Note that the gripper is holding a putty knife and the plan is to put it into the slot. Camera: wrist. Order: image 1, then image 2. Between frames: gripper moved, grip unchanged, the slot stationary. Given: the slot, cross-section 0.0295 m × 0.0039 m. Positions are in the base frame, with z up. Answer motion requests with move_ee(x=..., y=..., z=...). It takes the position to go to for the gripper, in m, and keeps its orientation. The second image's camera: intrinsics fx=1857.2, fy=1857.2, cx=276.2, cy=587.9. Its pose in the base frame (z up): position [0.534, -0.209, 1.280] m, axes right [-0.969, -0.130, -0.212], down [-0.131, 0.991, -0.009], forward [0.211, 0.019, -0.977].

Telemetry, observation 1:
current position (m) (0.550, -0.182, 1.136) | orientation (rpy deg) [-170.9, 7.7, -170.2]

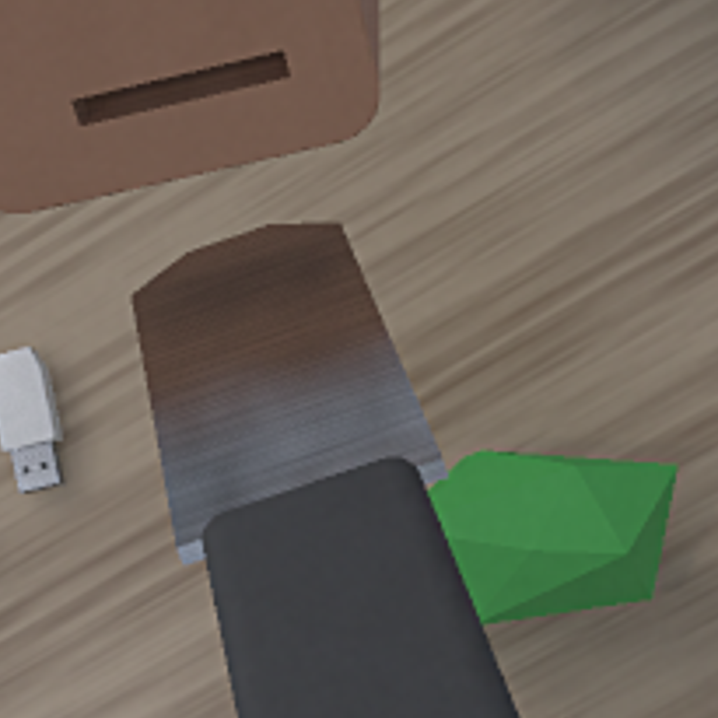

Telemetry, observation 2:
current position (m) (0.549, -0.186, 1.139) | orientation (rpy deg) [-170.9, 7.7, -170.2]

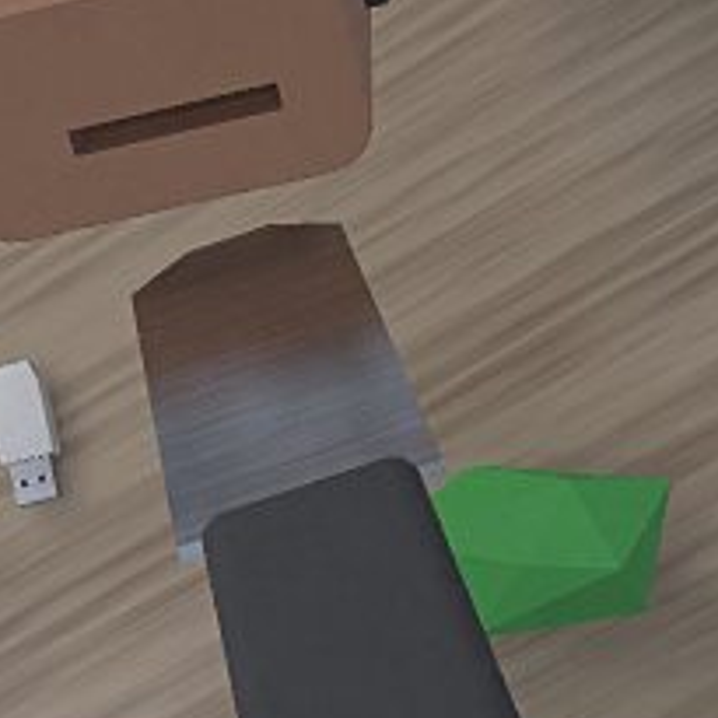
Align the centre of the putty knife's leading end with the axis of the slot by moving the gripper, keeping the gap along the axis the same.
move_ee(x=0.557, y=-0.191, z=1.146)
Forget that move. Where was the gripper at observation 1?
(0.550, -0.182, 1.136)
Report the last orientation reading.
[-170.9, 7.7, -170.2]
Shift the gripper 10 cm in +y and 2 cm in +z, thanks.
move_ee(x=0.549, y=-0.086, z=1.159)
